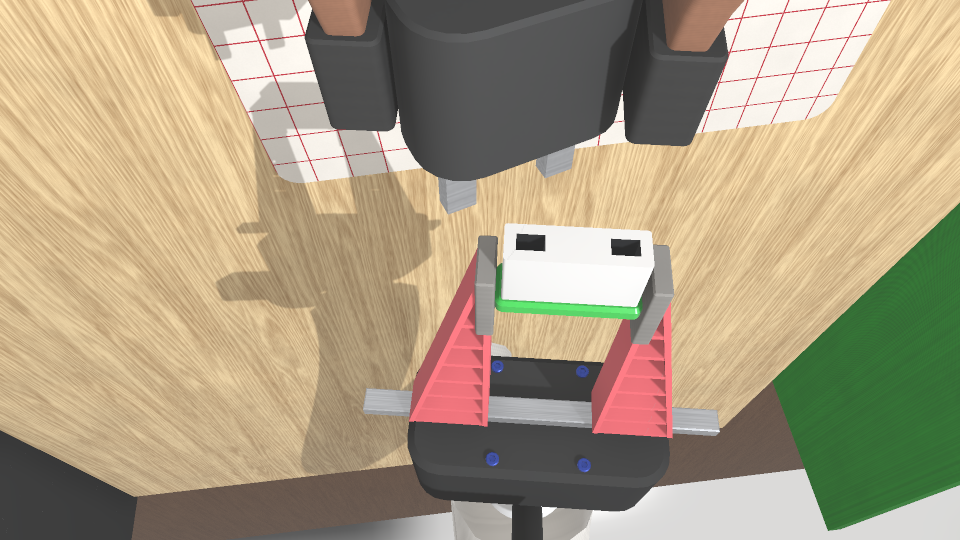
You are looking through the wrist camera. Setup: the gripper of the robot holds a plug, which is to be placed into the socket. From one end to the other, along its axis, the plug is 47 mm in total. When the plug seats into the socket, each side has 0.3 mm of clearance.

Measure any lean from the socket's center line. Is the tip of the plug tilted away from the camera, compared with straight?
No
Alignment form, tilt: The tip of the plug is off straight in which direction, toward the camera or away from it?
The tip is off straight by 3° toward the camera.
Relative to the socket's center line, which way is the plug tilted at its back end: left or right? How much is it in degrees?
0°
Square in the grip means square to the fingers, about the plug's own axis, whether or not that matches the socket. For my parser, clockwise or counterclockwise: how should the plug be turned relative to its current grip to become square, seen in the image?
clockwise
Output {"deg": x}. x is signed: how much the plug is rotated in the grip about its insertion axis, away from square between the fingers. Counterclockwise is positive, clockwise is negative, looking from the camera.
{"deg": 30}
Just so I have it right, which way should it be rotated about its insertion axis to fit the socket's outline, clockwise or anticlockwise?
Clockwise
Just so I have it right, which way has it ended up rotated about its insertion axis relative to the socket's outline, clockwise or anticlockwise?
Anticlockwise
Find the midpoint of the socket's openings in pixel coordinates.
(578, 244)
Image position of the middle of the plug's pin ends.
(506, 186)
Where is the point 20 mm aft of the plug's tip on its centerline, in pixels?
(510, 111)
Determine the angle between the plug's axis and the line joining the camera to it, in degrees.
42°
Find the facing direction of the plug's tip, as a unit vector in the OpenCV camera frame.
[0.00, 0.57, 0.82]
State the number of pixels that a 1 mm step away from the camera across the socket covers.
3.6
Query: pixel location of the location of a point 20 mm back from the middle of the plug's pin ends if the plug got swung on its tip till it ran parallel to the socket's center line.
(510, 116)
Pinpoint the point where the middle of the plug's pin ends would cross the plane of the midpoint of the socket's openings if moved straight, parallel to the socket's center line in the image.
(503, 241)
